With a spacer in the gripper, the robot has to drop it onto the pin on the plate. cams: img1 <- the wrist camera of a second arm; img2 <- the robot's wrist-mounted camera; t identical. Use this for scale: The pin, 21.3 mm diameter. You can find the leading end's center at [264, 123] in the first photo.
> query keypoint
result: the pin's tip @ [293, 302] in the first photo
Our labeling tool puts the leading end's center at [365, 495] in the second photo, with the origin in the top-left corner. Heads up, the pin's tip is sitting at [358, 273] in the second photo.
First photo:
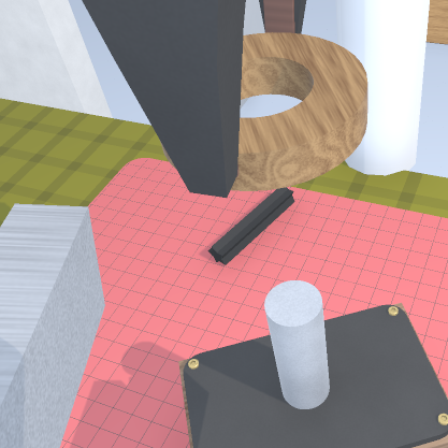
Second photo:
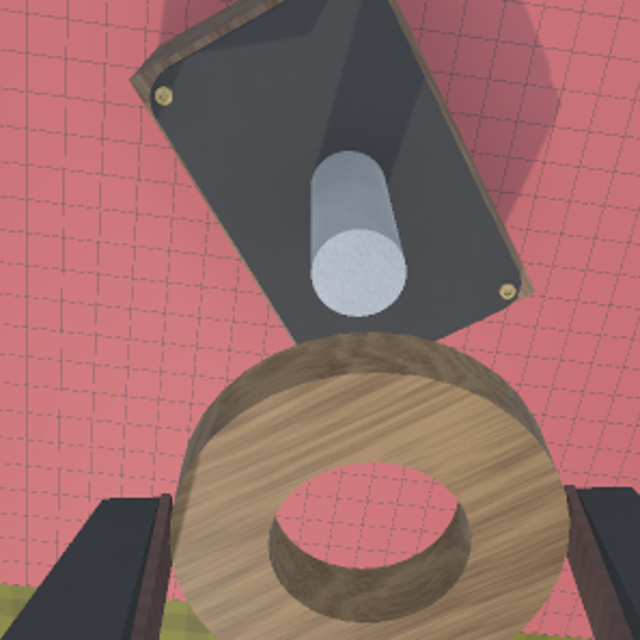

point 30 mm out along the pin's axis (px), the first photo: [285, 246]
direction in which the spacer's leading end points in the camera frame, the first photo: [0.07, 0.67, 0.74]
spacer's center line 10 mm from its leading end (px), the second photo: [369, 540]
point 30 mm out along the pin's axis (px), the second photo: [366, 335]
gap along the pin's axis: 80 mm
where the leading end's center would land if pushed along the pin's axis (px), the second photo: [345, 274]
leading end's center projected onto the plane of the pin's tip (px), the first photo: [292, 309]
